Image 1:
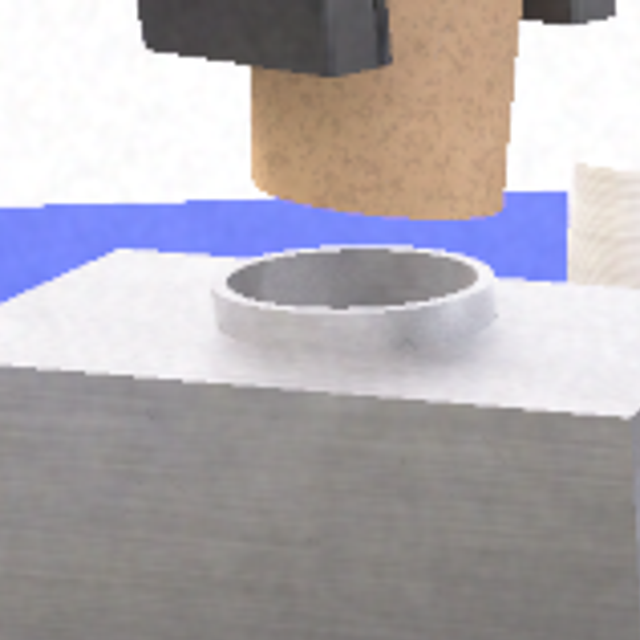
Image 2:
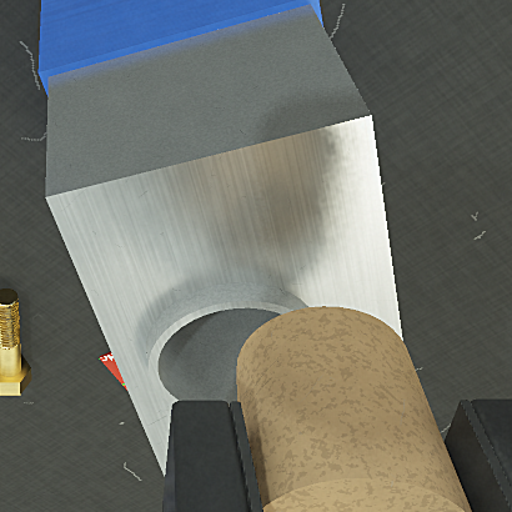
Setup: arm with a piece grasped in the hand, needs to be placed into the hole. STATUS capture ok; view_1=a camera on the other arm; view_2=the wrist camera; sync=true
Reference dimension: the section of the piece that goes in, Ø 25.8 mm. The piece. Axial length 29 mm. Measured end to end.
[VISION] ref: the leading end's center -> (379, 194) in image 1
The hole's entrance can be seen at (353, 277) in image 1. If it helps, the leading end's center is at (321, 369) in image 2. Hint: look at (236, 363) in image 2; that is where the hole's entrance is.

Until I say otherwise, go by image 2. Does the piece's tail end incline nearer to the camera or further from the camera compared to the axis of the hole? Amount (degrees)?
5.3 degrees nearer
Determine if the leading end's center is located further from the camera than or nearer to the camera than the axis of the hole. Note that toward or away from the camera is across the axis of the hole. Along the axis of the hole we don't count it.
Nearer
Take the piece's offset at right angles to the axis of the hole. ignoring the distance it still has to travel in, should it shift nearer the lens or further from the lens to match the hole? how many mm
further from the lens, 9.5 mm
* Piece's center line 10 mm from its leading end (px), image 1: (382, 91)
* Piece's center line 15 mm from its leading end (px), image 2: (338, 454)
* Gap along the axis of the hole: 1.19 cm
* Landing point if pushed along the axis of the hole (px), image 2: (302, 308)
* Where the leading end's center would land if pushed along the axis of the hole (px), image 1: (390, 313)
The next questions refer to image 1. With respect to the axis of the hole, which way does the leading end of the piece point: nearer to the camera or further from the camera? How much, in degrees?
2.3 degrees nearer
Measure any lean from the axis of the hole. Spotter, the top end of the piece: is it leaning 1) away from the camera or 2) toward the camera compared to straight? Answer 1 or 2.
1
